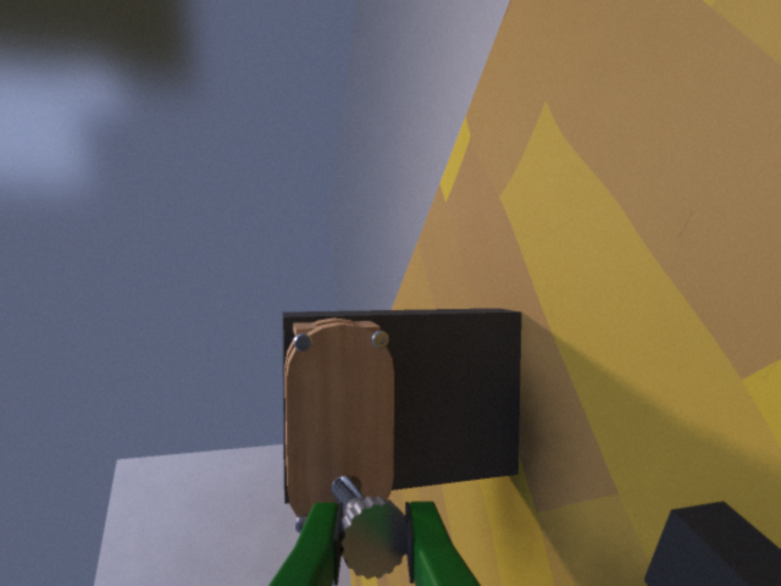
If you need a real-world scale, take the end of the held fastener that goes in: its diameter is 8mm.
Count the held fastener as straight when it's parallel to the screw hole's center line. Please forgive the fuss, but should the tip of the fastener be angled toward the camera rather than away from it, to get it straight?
Yes
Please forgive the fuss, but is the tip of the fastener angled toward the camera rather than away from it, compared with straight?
No
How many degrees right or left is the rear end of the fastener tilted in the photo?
6.1° right.
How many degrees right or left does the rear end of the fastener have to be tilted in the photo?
6.1° left.
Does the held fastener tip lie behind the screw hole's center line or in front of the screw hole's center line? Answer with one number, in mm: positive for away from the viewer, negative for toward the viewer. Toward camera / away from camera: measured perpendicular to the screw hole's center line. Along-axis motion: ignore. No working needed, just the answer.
-1.8
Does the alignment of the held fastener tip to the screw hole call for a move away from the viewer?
Yes
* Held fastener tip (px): (342, 486)
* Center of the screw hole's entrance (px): (349, 488)
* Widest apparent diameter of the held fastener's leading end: 23 px
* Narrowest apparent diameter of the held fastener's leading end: 20 px
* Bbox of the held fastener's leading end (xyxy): [331, 475, 352, 498]
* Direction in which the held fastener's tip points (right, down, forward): [-0.32, 0.07, 0.94]
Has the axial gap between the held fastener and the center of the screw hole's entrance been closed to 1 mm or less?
Yes
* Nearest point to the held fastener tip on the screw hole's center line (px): (349, 489)
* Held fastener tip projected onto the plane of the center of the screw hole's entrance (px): (341, 486)
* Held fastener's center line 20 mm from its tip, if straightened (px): (351, 517)
